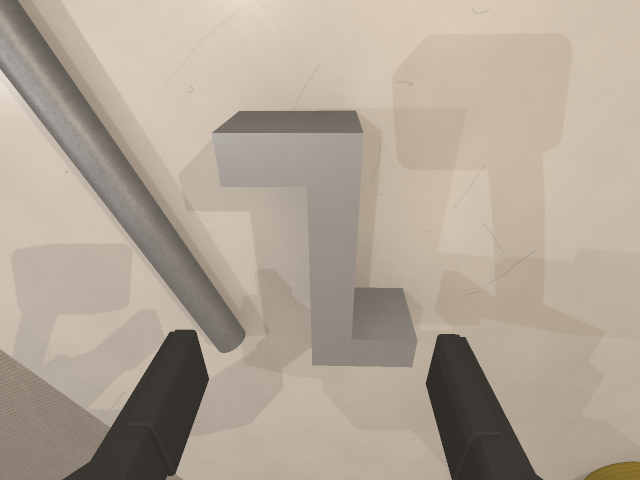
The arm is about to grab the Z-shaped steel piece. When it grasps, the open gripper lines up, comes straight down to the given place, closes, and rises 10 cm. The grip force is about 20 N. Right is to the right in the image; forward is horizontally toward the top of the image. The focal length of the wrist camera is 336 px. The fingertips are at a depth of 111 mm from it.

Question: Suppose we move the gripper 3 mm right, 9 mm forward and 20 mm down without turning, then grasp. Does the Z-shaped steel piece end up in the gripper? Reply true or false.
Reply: false
